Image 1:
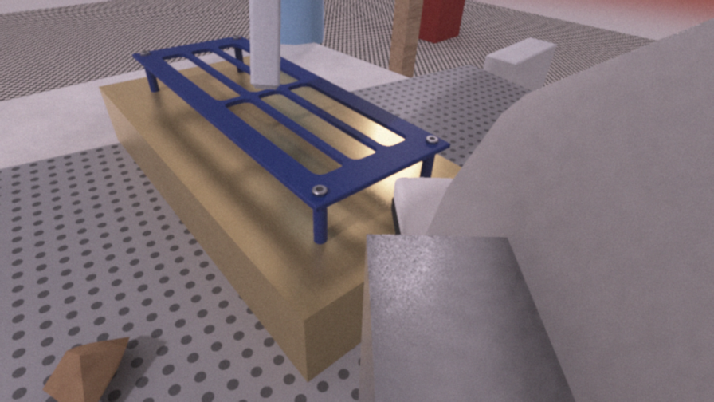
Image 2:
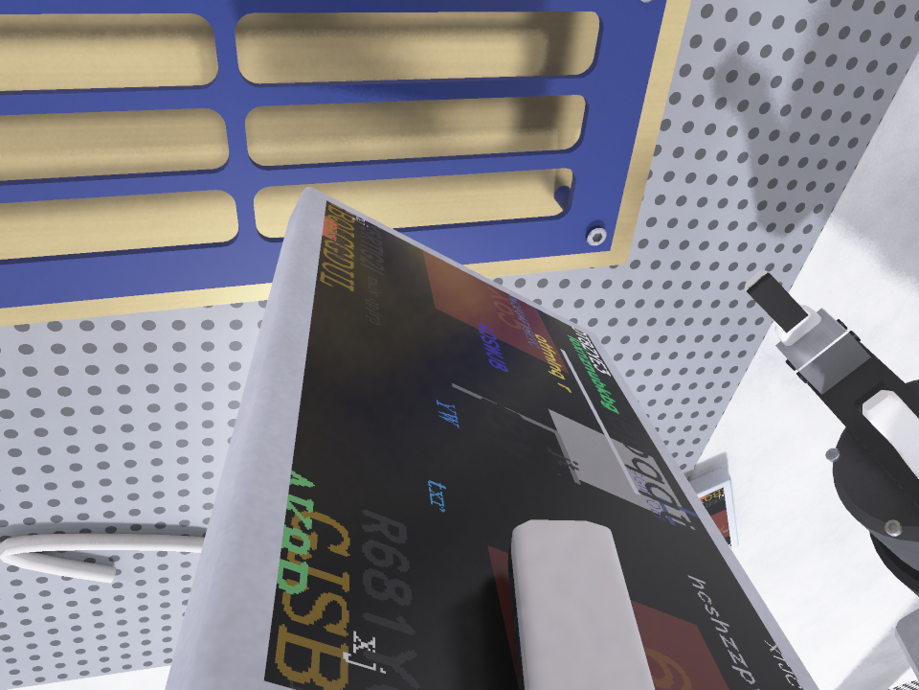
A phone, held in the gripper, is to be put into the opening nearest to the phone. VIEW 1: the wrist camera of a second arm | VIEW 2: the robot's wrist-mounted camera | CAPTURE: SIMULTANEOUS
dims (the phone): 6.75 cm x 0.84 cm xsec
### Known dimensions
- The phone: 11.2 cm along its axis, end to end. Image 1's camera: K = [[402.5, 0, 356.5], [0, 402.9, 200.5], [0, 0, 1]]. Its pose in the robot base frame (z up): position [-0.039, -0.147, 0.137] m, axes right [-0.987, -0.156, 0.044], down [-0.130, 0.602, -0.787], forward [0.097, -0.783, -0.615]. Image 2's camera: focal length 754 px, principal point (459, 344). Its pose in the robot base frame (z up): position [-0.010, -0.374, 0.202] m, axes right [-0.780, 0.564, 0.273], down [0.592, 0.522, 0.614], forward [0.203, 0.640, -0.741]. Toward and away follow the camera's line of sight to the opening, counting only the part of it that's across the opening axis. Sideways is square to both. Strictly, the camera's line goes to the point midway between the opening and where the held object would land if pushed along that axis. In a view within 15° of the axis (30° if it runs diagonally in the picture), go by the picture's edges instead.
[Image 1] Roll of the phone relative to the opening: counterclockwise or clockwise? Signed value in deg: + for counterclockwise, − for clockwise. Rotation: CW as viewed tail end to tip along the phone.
-29

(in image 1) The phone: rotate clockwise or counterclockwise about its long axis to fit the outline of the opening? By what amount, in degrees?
Counterclockwise, 29 degrees

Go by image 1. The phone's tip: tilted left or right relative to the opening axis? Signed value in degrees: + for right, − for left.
-6

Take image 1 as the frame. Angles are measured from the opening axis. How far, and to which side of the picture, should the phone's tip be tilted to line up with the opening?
6° to the right

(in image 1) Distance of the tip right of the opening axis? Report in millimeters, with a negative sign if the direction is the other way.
-3.5

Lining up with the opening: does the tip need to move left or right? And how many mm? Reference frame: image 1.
Right, 3.5 mm

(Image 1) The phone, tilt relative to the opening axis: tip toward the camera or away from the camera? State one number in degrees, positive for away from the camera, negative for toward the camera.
-14

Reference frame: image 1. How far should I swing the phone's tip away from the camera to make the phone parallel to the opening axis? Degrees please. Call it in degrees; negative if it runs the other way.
14

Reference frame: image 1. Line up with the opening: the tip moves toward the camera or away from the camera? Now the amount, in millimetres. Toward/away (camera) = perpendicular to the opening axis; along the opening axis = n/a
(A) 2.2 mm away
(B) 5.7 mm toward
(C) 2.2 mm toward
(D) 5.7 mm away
A
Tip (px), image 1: (263, 75)
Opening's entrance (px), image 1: (278, 131)
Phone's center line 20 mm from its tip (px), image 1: (263, 15)
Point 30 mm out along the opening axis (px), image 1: (271, 57)
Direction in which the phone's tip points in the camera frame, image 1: [-0.09, 0.92, 0.39]
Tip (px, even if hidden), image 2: (452, 280)
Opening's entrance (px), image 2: (423, 204)
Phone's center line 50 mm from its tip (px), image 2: (490, 412)
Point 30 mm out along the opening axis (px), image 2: (460, 278)
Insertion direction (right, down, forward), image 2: [-0.27, -0.61, 0.74]
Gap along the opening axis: 24.2 mm
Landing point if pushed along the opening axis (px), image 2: (423, 221)
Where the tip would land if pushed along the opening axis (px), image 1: (269, 134)
